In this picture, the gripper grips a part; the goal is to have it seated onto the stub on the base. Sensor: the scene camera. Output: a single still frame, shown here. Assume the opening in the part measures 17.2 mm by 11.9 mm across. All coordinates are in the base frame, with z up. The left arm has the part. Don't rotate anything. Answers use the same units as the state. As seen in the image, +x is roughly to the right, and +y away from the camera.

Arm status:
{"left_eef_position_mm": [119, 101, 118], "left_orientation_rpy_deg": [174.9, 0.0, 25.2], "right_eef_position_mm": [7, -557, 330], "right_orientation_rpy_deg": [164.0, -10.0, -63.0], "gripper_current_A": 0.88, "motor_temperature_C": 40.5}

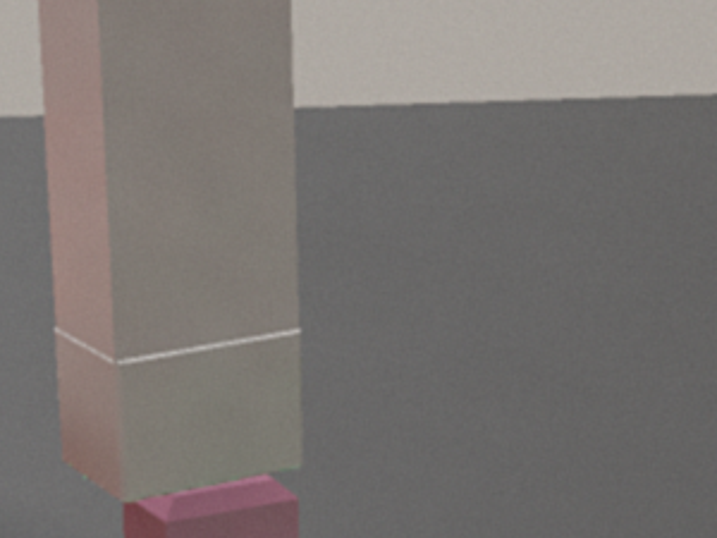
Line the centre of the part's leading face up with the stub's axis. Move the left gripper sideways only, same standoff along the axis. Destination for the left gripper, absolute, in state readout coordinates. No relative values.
[122, 103, 118]
